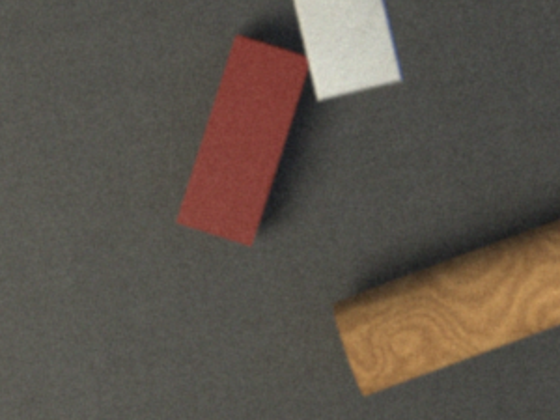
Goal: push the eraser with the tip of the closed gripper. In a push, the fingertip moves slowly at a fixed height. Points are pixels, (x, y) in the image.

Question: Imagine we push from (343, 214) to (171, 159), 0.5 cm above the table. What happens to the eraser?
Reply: It slides, and turns clockwise by about 55° (seen from above).
